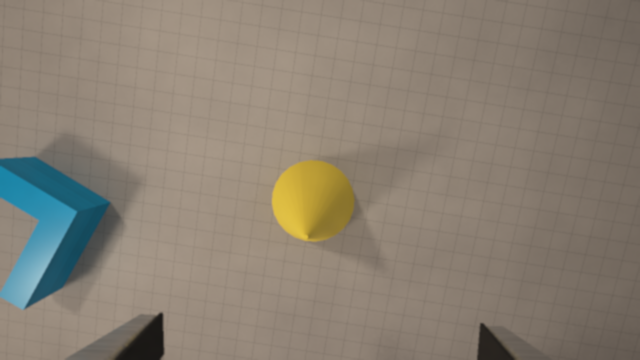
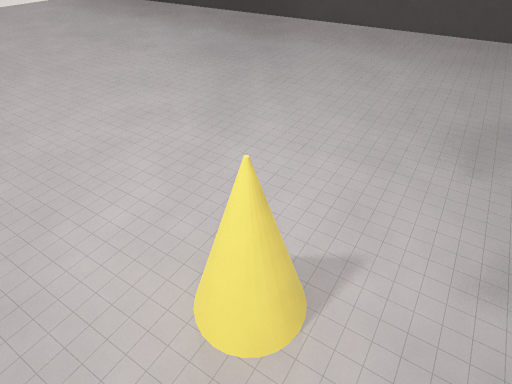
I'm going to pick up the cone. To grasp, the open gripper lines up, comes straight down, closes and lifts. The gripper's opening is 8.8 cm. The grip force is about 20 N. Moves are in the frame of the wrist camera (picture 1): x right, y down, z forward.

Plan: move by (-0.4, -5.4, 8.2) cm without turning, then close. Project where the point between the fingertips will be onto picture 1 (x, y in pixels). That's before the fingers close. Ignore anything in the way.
(312, 161)

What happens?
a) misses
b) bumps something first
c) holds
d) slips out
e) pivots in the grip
a

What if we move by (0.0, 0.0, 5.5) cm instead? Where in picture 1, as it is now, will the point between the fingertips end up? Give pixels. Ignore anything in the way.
(320, 280)

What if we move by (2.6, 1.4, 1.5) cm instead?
(398, 359)
